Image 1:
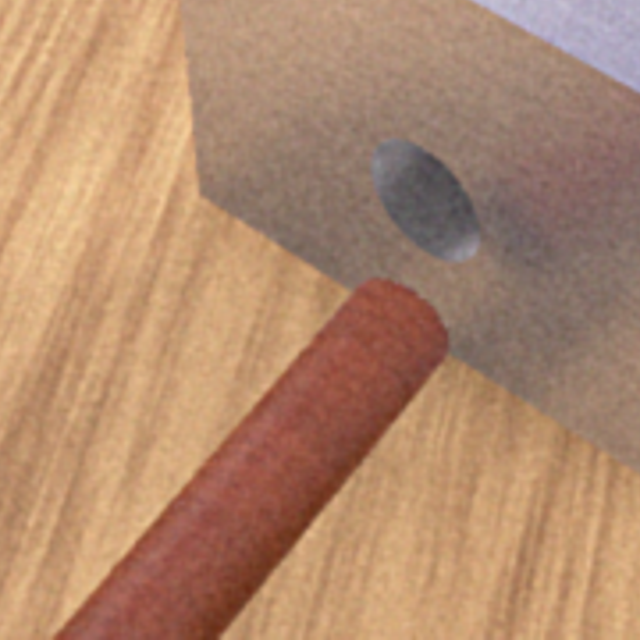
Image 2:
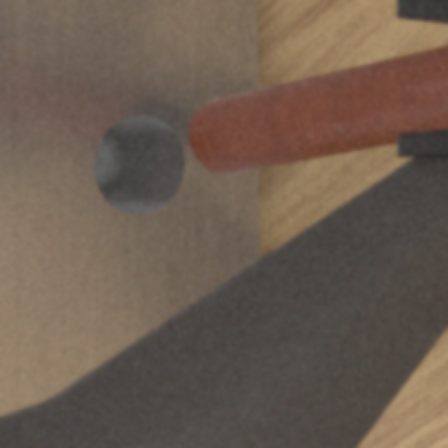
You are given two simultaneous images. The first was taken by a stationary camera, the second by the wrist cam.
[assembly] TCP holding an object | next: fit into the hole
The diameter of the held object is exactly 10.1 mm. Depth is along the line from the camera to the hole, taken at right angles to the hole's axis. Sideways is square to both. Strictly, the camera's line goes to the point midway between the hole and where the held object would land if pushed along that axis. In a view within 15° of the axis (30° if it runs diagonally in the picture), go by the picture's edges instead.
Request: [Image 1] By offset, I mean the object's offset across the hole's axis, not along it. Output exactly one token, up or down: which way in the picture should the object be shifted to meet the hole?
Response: up
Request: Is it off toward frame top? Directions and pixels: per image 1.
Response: No
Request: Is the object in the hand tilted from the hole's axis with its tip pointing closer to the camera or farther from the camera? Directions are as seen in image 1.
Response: Farther
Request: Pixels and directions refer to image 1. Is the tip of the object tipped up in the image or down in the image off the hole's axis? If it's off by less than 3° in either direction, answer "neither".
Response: Up
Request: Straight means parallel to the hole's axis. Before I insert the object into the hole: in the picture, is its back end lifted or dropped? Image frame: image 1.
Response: Dropped
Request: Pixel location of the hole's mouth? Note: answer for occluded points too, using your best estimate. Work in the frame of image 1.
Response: [424, 200]
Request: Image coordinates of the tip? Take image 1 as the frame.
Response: [404, 319]
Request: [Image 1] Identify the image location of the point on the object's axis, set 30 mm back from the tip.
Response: [200, 562]
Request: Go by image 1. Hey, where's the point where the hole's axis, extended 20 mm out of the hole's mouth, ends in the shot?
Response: [266, 332]
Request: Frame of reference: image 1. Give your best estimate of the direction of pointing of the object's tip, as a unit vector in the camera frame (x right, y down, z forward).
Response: [0.47, -0.51, 0.72]
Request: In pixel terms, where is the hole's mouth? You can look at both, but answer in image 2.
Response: [140, 164]
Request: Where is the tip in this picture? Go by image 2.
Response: [220, 137]
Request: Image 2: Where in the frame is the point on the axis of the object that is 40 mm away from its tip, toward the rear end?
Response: [431, 93]
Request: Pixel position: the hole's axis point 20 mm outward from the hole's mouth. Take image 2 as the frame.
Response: [237, 171]
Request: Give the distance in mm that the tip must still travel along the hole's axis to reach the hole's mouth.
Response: 7.0 mm
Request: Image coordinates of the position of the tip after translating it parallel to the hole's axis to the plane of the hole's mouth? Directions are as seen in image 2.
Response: [188, 135]
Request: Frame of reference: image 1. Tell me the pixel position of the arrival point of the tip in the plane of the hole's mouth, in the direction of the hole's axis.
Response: [456, 274]
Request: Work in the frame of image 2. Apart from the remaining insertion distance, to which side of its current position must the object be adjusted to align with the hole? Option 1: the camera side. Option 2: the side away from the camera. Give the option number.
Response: 1
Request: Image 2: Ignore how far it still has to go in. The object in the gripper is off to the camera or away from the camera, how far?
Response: Away from the camera, 6.7 mm.
